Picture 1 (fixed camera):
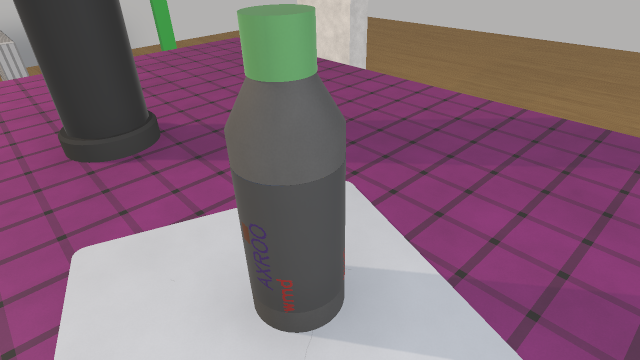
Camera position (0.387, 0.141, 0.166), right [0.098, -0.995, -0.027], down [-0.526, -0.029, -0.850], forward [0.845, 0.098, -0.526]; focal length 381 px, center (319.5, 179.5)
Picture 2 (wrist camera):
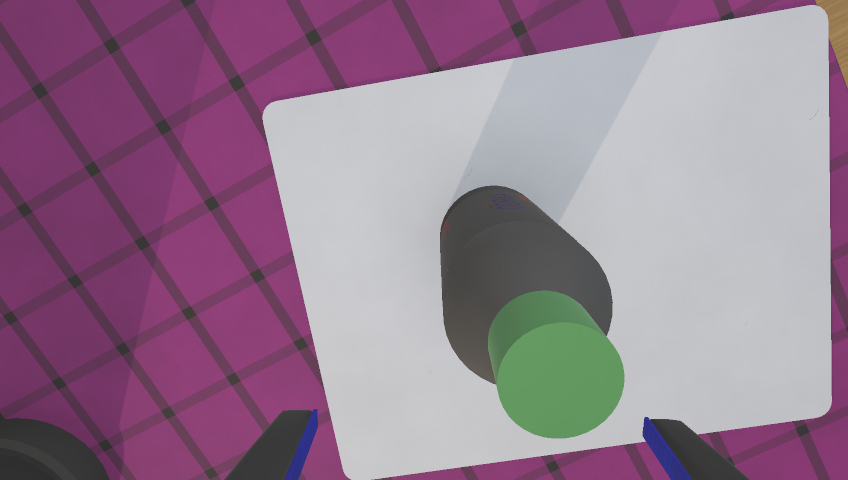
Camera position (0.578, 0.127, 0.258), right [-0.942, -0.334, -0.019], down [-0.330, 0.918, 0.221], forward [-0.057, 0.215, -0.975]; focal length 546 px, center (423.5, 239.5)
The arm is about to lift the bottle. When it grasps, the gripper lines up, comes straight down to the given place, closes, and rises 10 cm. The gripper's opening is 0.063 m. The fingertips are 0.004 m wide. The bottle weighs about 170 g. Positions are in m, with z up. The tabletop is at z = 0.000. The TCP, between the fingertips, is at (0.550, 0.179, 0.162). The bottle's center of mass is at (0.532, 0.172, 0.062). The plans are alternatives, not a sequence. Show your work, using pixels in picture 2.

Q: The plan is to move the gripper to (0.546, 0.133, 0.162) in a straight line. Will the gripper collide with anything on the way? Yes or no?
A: Path of the gripper's tip: (479, 422) to (596, 206)
Height above the table: 0.162 m to 0.162 m
Nothing is in the way.
Answer: No

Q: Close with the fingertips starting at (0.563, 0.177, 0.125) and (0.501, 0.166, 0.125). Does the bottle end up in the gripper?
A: Open fingertips: (425, 321) and (664, 359)
Their height above the table: 0.125 m
Way in: clear.
The fingers overlap it by 0.022 m from their tips.
Width at the pads: 0.027 m
Once gripped, the pads press on it head-on.
Weight: about 170 g
Center of mass: (509, 274), 0.001 m horizontally from the middle of where it's gripped
The pads can hold that.
Answer: Yes

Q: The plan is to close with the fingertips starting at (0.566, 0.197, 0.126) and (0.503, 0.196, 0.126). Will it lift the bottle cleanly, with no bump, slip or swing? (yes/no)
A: Open fingertips: (388, 386) and (610, 456)
Their height above the table: 0.126 m
Way in: clear.
Between the pads: nothing. They close 0.009 m to the side of it.
Answer: no
